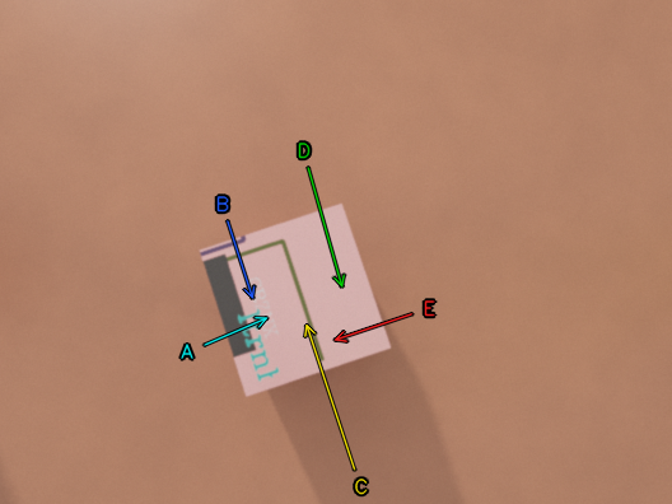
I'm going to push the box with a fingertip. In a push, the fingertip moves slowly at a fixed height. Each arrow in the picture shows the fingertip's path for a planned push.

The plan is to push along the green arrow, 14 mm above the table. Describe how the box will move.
It slides, and turns clockwise by about 35° (seen from above).
